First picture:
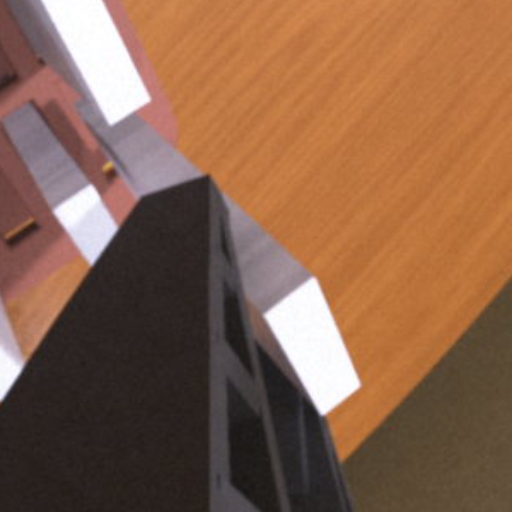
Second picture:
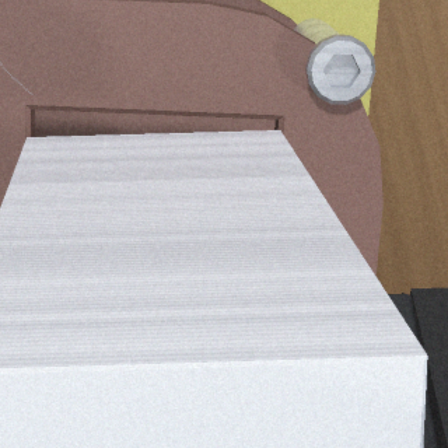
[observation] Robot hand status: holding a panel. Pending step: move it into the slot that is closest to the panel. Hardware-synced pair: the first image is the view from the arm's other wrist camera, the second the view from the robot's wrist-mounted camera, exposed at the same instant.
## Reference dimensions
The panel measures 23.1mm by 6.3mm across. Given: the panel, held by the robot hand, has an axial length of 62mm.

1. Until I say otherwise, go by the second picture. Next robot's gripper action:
Turn the panel 4 deg clockwise, as seen from its rear end. Then guide it straight in.

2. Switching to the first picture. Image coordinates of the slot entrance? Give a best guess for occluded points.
[99, 125]

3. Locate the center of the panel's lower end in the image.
[117, 141]

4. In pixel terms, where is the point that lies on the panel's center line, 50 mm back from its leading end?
[262, 295]

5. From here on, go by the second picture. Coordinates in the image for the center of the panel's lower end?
[154, 167]

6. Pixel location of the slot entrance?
[153, 153]

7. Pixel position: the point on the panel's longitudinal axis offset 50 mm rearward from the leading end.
[175, 344]

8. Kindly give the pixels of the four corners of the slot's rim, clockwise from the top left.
[30, 110], [279, 120], [273, 195], [29, 185]

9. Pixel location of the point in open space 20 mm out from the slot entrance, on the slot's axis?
[151, 198]

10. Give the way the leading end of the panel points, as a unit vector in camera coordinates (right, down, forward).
[-0.02, -0.33, 0.94]

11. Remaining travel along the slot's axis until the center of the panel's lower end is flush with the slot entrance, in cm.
0.9 cm

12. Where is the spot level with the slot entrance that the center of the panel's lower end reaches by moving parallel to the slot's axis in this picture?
[155, 149]

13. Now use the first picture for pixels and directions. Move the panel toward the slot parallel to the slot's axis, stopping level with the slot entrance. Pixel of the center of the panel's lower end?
[101, 125]

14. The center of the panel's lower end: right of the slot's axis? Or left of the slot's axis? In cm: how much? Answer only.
0.0 cm
